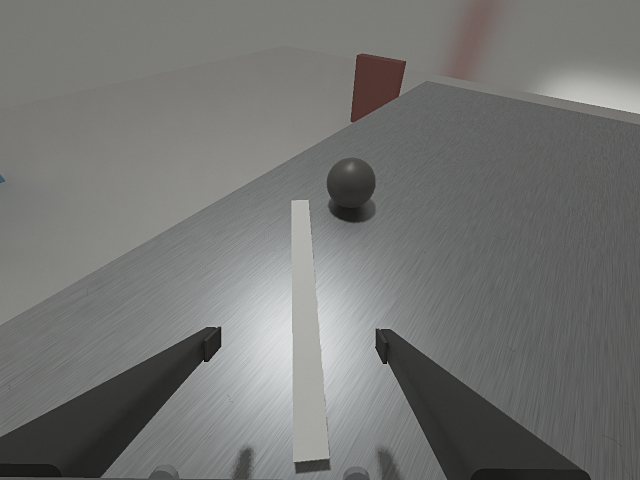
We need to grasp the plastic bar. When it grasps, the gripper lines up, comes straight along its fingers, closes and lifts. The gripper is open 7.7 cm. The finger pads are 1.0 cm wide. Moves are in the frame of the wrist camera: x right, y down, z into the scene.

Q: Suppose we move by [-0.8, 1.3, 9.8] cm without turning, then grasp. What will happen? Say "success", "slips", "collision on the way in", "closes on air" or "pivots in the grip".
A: success

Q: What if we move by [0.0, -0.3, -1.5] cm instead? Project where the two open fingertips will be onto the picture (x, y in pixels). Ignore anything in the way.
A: [208, 341] and [382, 343]

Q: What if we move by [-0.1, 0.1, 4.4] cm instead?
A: [245, 313] and [359, 314]

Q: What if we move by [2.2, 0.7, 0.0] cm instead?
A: [266, 351] and [419, 352]

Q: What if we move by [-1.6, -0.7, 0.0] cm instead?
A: [190, 322] and [343, 324]

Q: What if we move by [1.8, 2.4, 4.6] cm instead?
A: [274, 345] and [386, 346]

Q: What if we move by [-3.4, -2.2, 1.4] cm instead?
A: [170, 286] and [309, 288]

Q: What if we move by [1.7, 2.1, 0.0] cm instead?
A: [256, 377] and [409, 378]

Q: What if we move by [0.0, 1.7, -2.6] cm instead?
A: [197, 402] and [389, 404]
